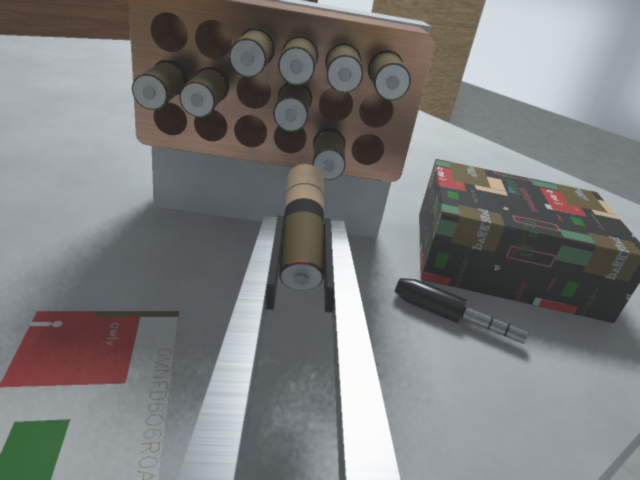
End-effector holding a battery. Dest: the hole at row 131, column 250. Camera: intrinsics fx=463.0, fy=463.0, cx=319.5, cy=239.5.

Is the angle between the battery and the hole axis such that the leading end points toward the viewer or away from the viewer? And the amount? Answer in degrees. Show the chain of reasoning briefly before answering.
Leading end at [305, 178]
50 mm back along its center line: [301, 277]
If it were straight, that would be at [298, 244]
The difference has a component of 33.8 px away from the viewer
At about 2.72 px/mm, that's 33.8 / 2.72 = 12.4 mm
Its back end leans asin(12.4 / 50) = 14° that way, so its leading end points toward the viewer
Final answer: toward, 14°

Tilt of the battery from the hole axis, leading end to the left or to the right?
left

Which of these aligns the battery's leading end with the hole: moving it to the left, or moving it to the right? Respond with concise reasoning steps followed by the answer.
Leading end at [305, 178], hole at [250, 131]
Gap along the axis ≈ 46.1 mm
Pushed straight in, it lands at [310, 139]
Its miss has a component of 59.5 px to the right
Scale that way ≈ 2.12 px/mm
Offset = 59.5 / 2.12 = 28.1 mm
Final answer: left
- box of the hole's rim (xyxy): [234, 115, 267, 147]
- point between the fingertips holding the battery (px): [303, 227]
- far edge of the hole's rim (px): [246, 146]
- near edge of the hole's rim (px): [254, 115]
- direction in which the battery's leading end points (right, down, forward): [0.01, -0.72, 0.69]
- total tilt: 15°
